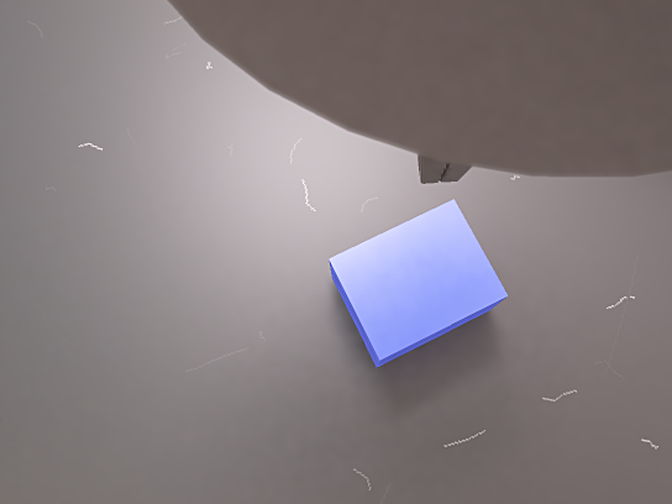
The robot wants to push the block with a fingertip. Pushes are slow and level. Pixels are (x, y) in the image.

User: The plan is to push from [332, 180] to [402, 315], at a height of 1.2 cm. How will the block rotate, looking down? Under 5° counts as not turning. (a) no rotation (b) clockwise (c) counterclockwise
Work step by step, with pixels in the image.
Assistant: In the image, it goes mostly down.
The center of mass is at [414, 285].
The push's line passes left of the center of mass.
Pushing down, left of the center of mass, turns it counterclockwise.
Answer: c
